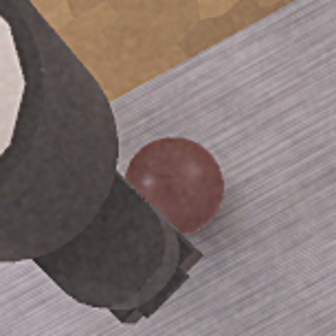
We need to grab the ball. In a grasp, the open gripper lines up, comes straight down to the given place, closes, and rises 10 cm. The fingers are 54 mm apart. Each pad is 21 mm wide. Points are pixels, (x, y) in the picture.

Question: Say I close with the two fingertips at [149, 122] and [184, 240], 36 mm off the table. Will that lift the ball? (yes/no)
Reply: no
